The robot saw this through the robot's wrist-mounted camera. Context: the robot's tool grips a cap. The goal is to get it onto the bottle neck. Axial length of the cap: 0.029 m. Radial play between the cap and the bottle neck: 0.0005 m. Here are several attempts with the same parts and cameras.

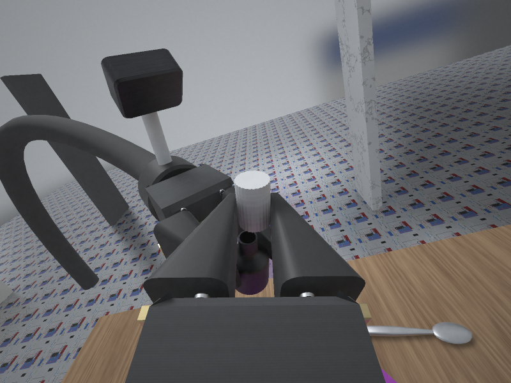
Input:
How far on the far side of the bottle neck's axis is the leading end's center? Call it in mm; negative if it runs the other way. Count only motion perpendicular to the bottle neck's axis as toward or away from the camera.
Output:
1.9
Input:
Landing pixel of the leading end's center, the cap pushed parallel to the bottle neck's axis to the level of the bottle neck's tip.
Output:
(255,234)

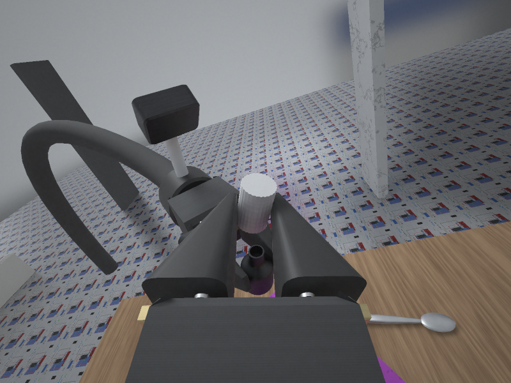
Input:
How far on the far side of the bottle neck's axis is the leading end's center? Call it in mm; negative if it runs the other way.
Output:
-8.9
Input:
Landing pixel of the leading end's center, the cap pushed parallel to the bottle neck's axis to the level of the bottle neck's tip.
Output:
(254,262)

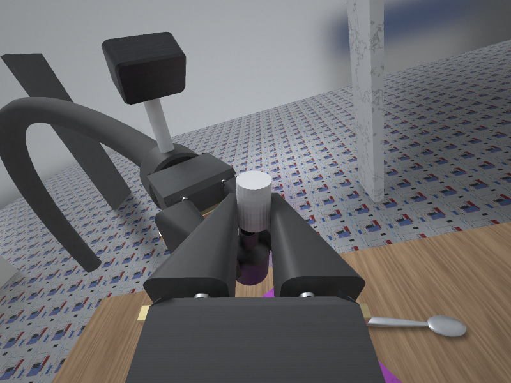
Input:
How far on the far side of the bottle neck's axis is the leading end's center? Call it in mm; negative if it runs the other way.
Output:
-0.3
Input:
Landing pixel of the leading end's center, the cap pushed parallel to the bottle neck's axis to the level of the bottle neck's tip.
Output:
(254,229)

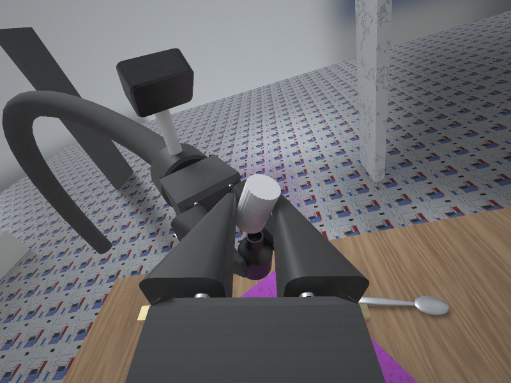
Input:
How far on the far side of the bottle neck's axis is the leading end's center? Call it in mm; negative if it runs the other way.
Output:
-7.1
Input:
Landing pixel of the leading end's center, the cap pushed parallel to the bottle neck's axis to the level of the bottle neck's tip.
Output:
(250,244)

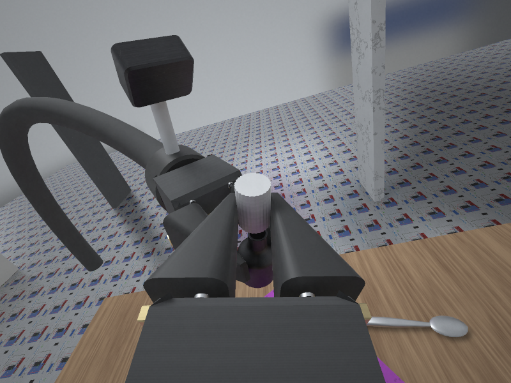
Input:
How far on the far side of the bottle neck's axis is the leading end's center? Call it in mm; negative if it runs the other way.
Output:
1.7
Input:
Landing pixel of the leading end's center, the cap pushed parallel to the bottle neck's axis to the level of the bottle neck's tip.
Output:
(254,230)

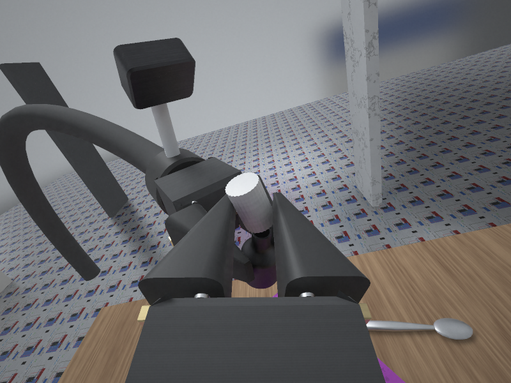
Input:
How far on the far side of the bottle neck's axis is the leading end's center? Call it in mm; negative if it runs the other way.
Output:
1.2
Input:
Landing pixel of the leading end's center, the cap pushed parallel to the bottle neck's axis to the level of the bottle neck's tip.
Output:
(260,229)

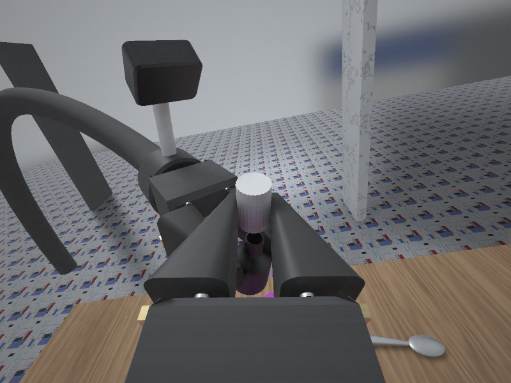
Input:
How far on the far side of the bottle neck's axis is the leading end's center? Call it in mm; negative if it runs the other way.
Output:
2.5
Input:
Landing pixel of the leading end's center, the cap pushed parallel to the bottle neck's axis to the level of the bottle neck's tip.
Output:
(252,234)
